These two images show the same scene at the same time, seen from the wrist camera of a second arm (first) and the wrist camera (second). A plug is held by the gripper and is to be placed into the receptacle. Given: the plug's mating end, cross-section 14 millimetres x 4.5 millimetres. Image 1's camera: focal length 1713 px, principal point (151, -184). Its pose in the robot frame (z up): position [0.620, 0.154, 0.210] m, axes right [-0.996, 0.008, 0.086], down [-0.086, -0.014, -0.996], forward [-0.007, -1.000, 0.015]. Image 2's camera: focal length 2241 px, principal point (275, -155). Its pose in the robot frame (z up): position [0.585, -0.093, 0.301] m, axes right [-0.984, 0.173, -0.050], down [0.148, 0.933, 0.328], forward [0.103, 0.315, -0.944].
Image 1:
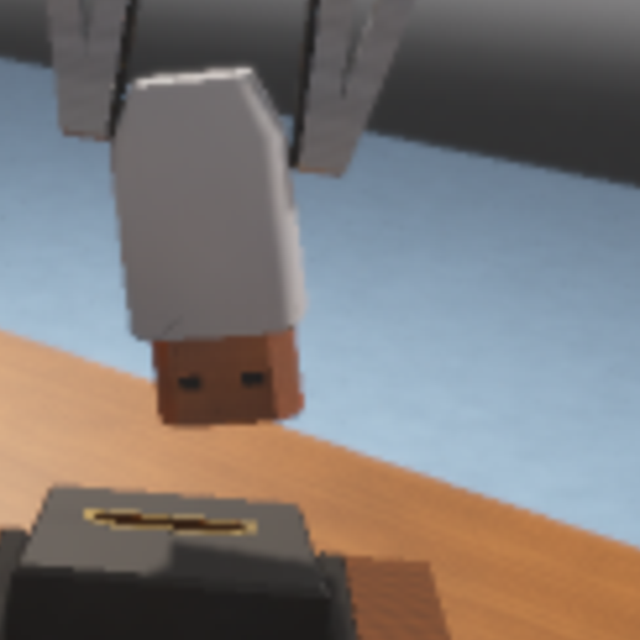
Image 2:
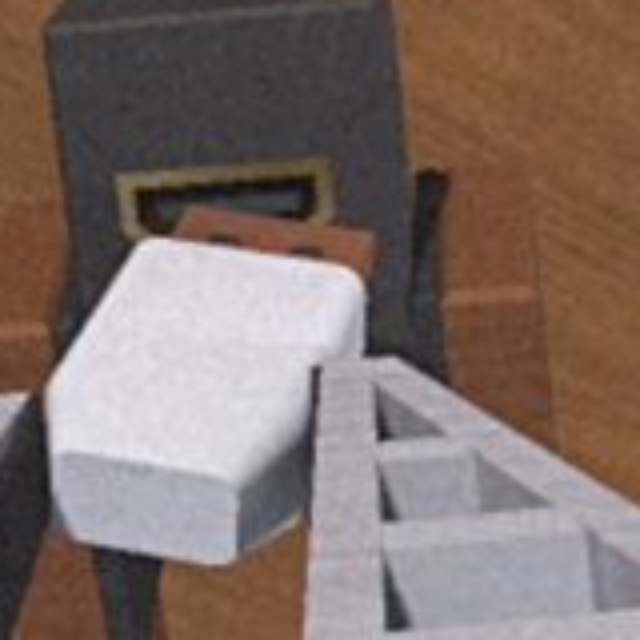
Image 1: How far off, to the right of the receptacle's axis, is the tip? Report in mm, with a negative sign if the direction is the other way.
5
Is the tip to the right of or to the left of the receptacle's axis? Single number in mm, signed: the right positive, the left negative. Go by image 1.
5
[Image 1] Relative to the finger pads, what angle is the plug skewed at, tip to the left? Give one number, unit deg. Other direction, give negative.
-14.9
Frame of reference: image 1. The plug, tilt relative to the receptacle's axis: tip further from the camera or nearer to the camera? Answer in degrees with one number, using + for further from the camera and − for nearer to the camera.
9.3
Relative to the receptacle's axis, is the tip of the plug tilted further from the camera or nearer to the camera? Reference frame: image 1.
further
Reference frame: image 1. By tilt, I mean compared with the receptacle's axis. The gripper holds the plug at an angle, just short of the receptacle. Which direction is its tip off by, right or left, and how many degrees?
Right, 10.2 degrees
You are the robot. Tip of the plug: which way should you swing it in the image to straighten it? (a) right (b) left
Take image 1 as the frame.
b
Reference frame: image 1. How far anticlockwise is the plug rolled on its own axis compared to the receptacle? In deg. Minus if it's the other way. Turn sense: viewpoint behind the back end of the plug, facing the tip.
-9.6
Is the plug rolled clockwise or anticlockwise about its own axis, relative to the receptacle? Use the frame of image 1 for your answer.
clockwise
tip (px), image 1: (230, 418)
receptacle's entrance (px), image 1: (170, 523)
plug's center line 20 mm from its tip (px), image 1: (206, 212)
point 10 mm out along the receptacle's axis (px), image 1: (177, 414)
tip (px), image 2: (280, 244)
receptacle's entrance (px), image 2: (226, 210)
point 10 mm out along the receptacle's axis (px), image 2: (211, 252)
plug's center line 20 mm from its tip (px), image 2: (204, 389)
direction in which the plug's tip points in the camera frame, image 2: [0.25, -0.32, 0.91]
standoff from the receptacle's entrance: 10 mm
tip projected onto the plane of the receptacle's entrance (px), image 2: (292, 202)
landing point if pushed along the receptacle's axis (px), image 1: (224, 527)
